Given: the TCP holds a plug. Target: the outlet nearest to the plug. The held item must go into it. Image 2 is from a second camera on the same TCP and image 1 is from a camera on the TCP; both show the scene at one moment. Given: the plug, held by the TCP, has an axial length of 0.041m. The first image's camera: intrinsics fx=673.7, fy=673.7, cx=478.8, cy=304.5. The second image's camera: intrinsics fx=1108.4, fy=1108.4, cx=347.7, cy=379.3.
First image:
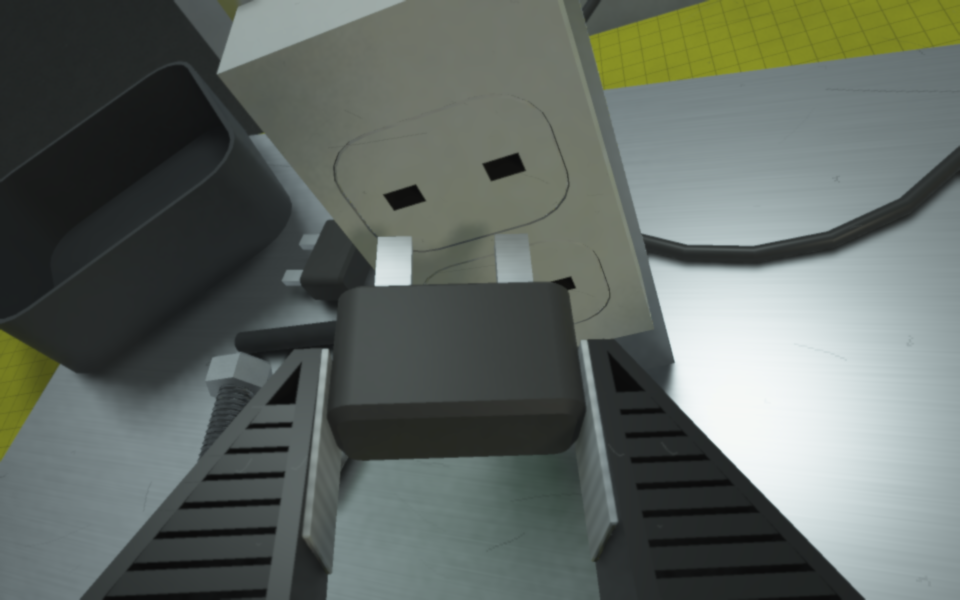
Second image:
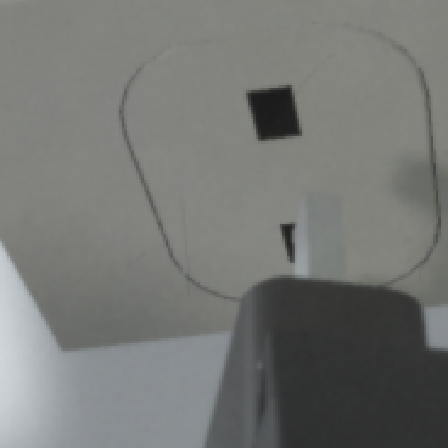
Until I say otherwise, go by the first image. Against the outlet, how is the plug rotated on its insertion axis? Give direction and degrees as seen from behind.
Clockwise 21°
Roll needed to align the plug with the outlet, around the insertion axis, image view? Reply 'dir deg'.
ccw 21
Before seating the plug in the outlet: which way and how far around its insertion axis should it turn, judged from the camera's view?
counterclockwise 21°
